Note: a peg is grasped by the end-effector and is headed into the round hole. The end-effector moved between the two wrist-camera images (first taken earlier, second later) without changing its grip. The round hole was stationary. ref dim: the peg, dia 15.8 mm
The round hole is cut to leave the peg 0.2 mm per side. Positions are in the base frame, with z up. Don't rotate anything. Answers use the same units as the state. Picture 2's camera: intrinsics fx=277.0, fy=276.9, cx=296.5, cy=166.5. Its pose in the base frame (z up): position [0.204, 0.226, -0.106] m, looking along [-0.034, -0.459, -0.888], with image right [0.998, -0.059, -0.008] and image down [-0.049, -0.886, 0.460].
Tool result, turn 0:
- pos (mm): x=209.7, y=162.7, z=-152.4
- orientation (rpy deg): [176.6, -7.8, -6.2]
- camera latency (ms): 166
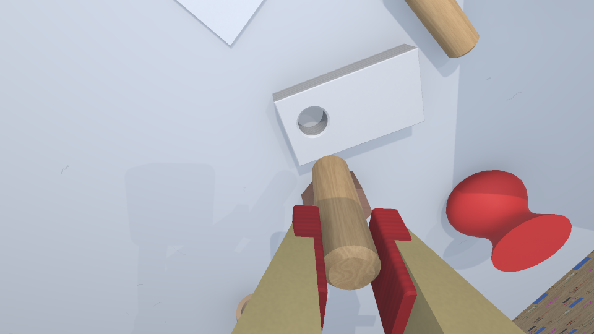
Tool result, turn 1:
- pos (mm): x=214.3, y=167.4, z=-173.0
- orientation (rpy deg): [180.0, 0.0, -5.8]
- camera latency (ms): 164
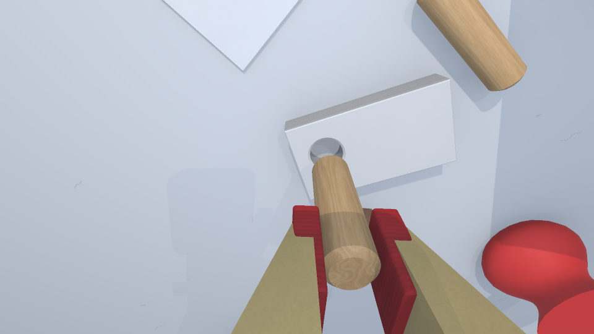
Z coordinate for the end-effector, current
-173.0 mm
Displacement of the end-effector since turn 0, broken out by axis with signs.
x=4.6, y=4.7, z=-20.6
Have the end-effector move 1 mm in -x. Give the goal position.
x=213.3, y=167.4, z=-173.0
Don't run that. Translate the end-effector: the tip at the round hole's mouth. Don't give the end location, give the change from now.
x=0.0, y=-0.1, z=-15.3
